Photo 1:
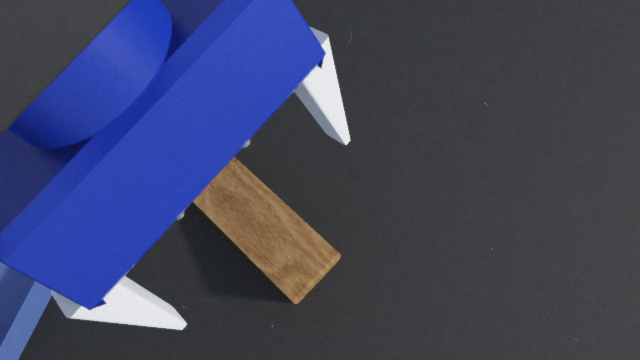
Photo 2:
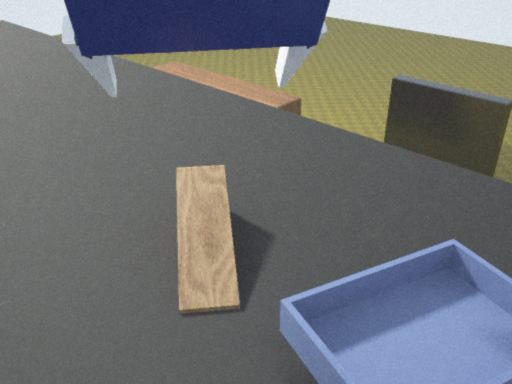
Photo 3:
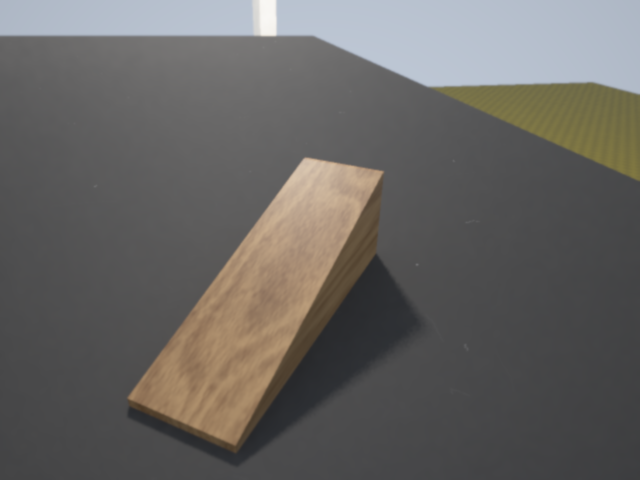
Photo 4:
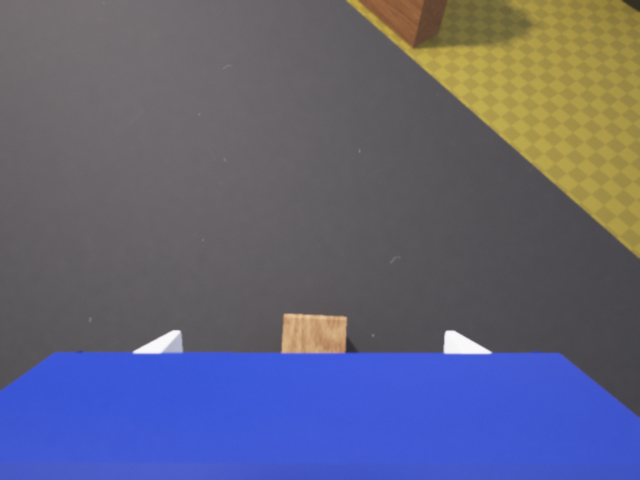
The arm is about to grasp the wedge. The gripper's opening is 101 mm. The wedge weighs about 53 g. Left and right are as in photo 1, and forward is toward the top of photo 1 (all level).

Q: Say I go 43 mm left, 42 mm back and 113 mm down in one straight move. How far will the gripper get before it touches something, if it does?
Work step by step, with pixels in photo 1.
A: Path of the gripper's tip: [260, 225] to [203, 319]
Height above the table: 114 mm to 1 mm
After 95 mm, a finger hits the wedge at [270, 226].
Answer: About 95 mm
